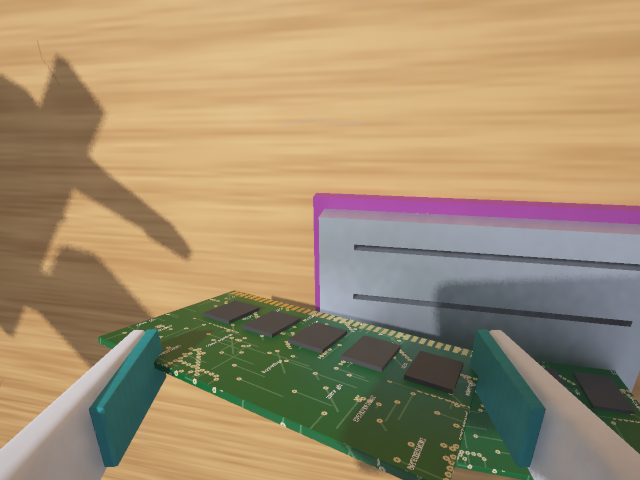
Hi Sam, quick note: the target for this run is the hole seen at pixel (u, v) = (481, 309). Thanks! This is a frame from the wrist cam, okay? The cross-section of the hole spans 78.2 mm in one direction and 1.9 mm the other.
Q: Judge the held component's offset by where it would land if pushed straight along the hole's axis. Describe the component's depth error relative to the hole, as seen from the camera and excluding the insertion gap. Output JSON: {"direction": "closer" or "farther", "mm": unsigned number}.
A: {"direction": "closer", "mm": 4.6}
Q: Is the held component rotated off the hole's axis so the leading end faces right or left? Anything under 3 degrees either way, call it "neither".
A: Right
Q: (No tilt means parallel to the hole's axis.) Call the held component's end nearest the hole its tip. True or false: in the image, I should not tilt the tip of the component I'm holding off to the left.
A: False
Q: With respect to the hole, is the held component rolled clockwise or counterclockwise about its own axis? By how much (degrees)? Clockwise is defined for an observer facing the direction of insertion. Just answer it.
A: Counterclockwise, 1 degree
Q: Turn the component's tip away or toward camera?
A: toward
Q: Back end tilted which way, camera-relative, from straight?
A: Toward the camera.
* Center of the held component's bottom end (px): [337, 318]
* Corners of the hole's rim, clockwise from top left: [357, 294], [626, 320], [624, 326], [357, 299]
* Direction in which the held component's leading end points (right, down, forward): [0.49, -0.11, 0.86]
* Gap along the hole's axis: 14.8 mm
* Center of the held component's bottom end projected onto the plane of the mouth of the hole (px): [345, 293]
